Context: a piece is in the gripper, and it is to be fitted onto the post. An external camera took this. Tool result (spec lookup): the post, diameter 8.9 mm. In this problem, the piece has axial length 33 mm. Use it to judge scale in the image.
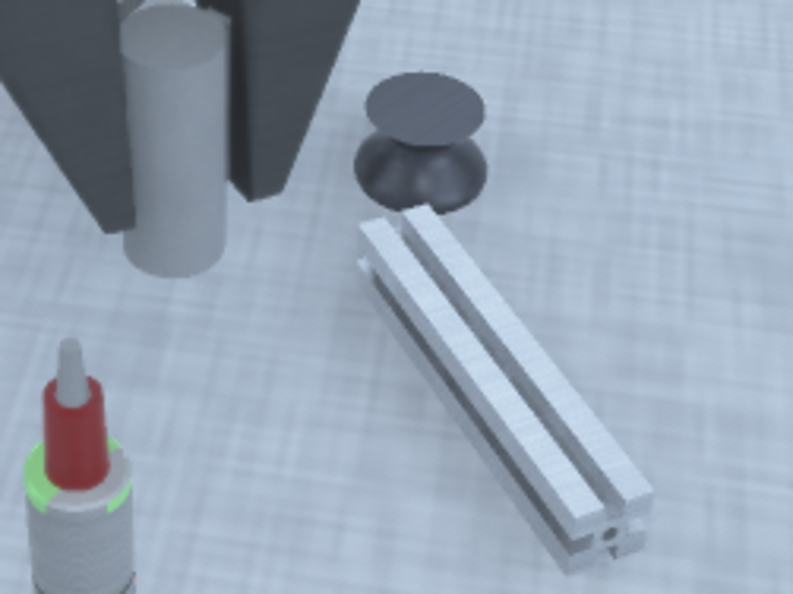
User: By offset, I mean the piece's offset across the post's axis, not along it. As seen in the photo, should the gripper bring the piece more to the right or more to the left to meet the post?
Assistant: It should bring it more to the left.

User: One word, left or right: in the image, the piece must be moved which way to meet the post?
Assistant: left

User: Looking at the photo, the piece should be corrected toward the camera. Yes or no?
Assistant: Yes

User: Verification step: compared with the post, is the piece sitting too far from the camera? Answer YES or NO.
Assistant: YES

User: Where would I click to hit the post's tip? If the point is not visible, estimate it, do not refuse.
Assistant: [69, 344]

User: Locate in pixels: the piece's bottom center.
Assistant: [174, 245]

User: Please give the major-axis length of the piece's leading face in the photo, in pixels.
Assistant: 102

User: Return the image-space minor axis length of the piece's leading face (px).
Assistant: 68

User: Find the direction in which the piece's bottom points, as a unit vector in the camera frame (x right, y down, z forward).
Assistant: [0.03, 0.79, 0.61]

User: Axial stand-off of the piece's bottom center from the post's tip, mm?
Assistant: 9.0 mm

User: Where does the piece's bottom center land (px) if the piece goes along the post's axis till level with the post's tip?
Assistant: [174, 296]
